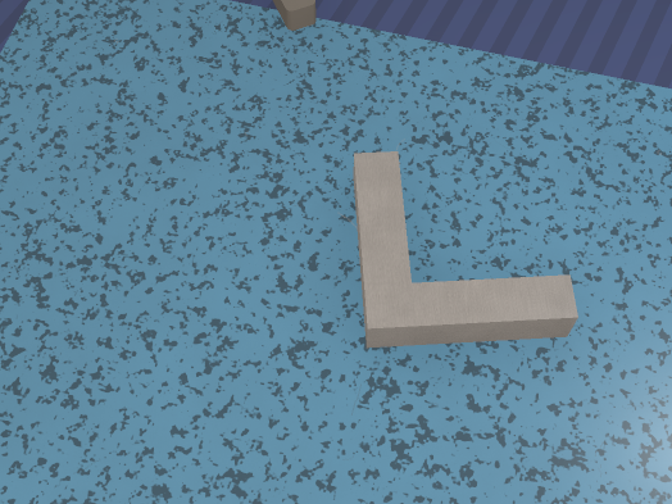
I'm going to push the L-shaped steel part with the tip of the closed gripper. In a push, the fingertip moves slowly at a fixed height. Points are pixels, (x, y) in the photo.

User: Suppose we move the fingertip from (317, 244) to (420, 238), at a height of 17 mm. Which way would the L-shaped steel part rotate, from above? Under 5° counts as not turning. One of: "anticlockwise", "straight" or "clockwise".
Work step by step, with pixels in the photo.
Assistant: In the photo, it goes mostly right.
The center of mass is at (428, 274).
The push's line passes above the center of mass.
Pushing right, above the center of mass, turns it clockwise.
Answer: clockwise
